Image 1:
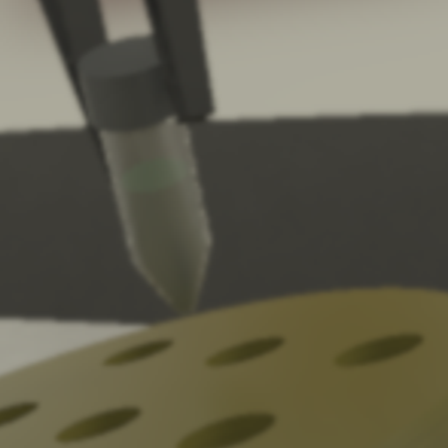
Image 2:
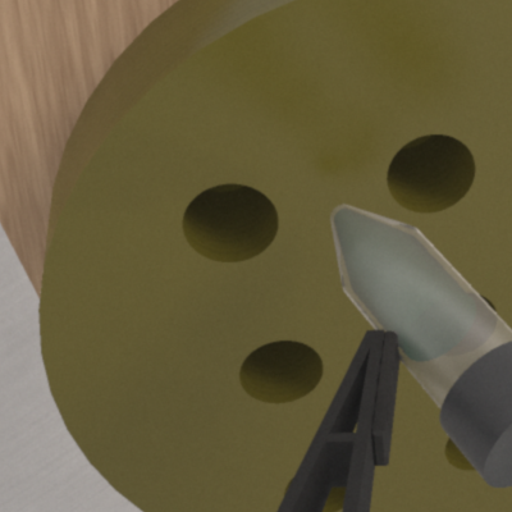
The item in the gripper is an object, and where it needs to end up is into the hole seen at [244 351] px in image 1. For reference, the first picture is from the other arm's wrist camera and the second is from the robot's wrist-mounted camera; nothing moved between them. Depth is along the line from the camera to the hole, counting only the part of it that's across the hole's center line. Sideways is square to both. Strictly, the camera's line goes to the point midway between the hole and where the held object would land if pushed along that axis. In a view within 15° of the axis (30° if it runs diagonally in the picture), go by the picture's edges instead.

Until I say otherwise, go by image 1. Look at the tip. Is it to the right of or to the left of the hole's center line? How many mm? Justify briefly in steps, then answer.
Tip at (186,309), hole at (244,351)
Gap along the axis ≈ 9.4 mm
Pushed straight in, it lands at (197,348)
Its miss has a component of 44.3 px left
Scale that way ≈ 4.5 px/mm
Offset = 44.3 / 4.5 = 9.8 mm
Final answer: left, 9.8 mm

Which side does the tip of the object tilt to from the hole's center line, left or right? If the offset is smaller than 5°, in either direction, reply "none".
none

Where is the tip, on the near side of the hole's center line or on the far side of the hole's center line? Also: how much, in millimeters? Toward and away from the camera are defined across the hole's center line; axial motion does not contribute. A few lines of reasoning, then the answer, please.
Image 1: tip at (186,309), hole at (244,351)
Image 2: tip at (340,213), hole at (431,174)
Let g be the gap along the axis, d the offset away from image 1's camera, and s the offset to the right in image 1
s ≈ -9.9 mm
In image 1 it looks 12.8 mm out along the axis: 0.98 g + 0.22 d = 12.8
In image 2 it looks -0.2 mm out along the axis: 0.55 g - 0.63 d - 0.56 s = -0.2
Solving: g = 9.2 mm, d = 17.2 mm
Final answer: far side, 17.2 mm

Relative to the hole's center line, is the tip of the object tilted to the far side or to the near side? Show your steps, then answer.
If it were straight, the object would be seen about 80° from end-on
It's seen about 58° from end-on
Its rear end leans 80 - 58 = 22° to the near side, so its tip points to the far side
Final answer: far side
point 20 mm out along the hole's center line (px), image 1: (219,262)
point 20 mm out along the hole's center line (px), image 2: (455,228)
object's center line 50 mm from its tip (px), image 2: (493,389)
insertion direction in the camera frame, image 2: [-0.28, -0.59, 0.76]
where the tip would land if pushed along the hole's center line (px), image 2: (332,188)

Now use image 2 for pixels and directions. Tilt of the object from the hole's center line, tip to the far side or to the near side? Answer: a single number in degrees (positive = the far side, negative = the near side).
-14

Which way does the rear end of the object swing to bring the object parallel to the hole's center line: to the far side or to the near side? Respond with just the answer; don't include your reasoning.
near side
